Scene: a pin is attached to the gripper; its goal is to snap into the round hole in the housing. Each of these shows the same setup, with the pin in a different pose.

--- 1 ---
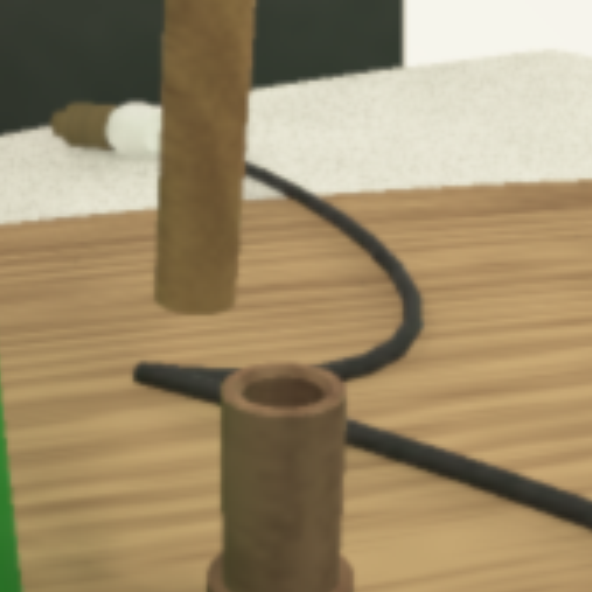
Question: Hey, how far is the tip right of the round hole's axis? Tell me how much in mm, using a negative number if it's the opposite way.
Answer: -10.3
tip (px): (194, 298)
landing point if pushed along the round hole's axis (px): (197, 383)
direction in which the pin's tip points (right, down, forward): [-0.01, 0.85, 0.52]

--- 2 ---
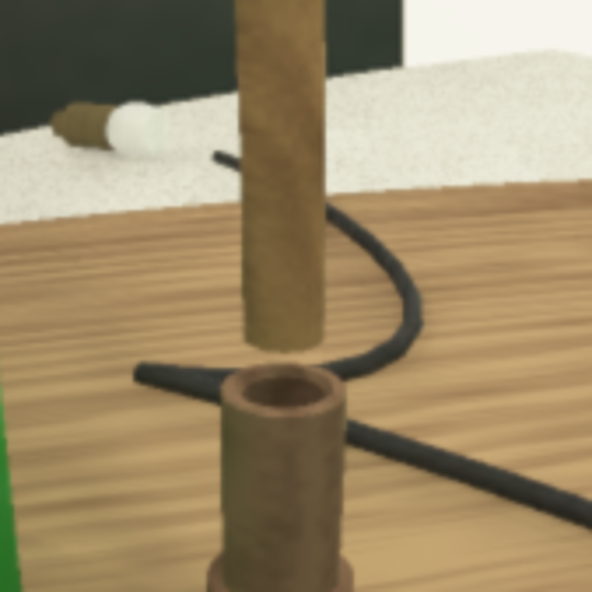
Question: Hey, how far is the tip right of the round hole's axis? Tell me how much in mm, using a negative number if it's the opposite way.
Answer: 0.0
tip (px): (283, 337)
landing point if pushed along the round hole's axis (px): (283, 386)
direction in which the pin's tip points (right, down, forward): [0.07, 0.88, 0.47]

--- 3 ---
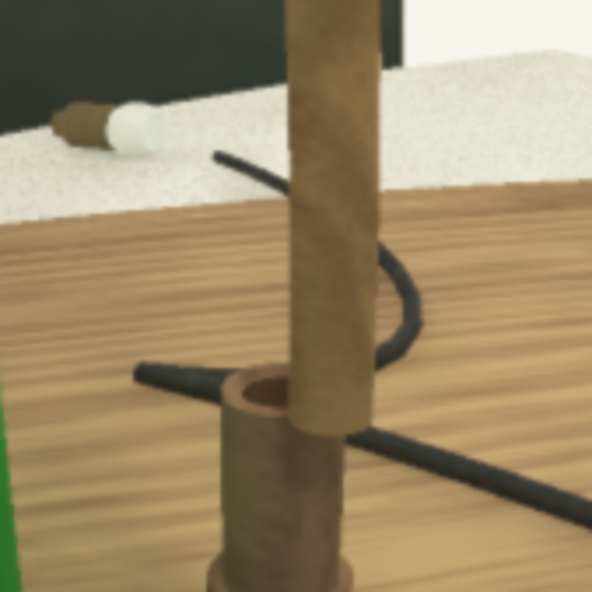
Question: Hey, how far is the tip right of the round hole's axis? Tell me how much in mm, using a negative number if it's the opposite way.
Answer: +5.5
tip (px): (330, 416)
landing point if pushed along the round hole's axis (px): (330, 418)
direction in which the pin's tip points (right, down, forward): [0.07, 0.88, 0.47]

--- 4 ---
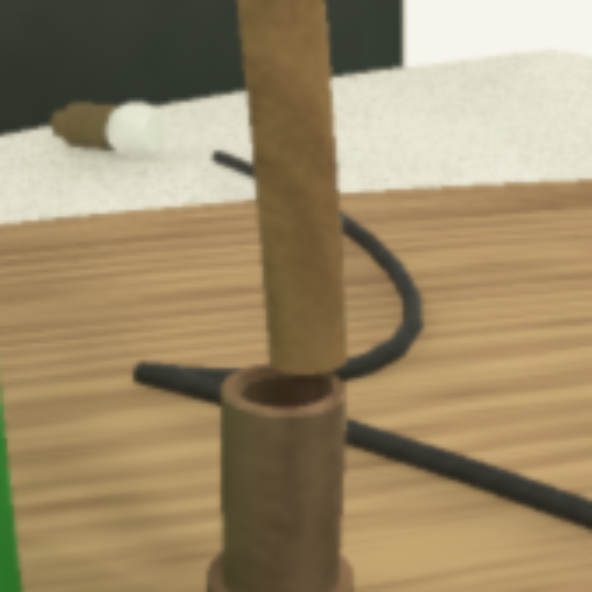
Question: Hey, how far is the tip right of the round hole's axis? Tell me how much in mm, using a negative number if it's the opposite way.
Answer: +3.0
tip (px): (308, 358)
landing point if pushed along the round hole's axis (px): (308, 374)
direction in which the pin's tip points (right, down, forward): [0.13, 0.88, 0.46]

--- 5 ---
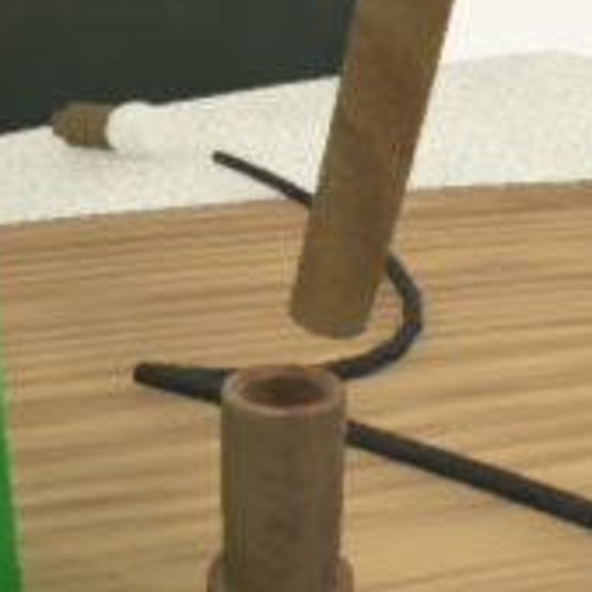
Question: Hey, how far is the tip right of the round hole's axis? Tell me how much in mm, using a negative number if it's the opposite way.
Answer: +5.1
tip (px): (328, 314)
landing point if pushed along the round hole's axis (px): (326, 386)
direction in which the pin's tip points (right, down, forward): [-0.09, 0.73, 0.68]

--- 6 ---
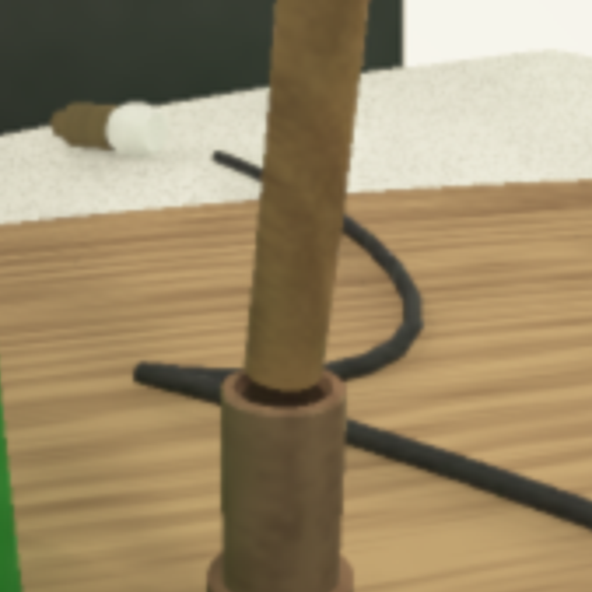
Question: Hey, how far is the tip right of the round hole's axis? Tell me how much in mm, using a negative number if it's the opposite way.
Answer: 0.0
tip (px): (283, 368)
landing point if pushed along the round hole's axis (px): (283, 379)
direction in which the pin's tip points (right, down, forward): [-0.01, 0.81, 0.59]

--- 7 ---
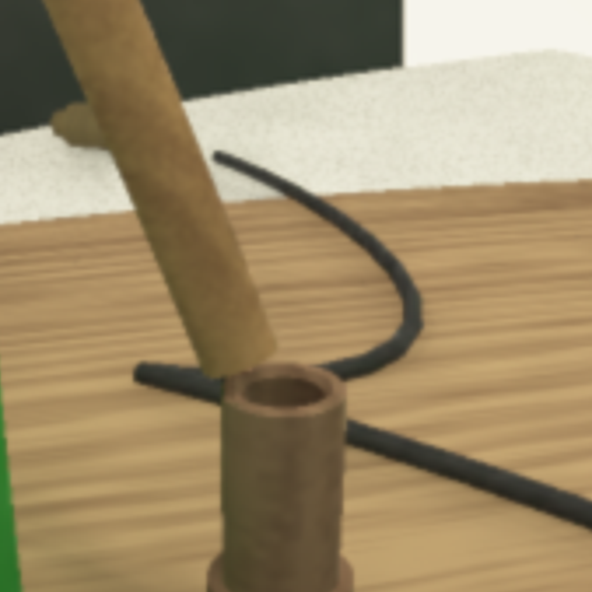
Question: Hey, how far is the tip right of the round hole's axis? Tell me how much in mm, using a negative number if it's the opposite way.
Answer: -5.1
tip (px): (240, 357)
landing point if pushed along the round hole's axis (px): (240, 386)
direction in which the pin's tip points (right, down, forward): [0.39, 0.84, 0.37]

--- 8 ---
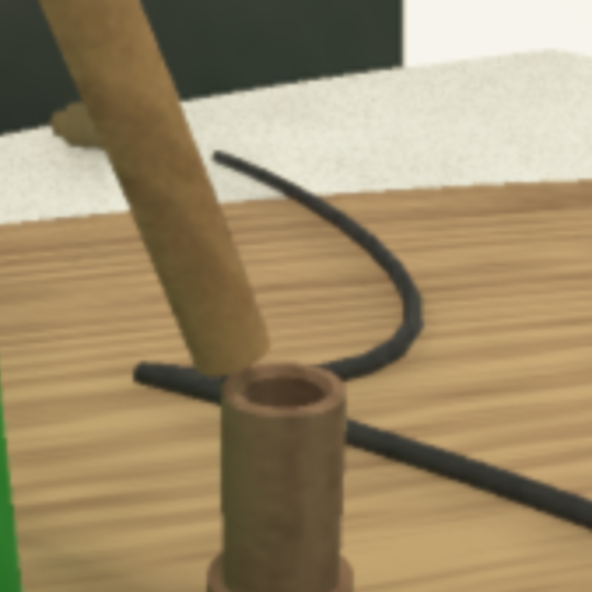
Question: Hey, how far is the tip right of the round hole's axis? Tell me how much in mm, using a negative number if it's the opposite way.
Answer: -6.0
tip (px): (232, 353)
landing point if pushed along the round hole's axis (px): (233, 386)
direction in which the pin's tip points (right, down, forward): [0.38, 0.78, 0.49]
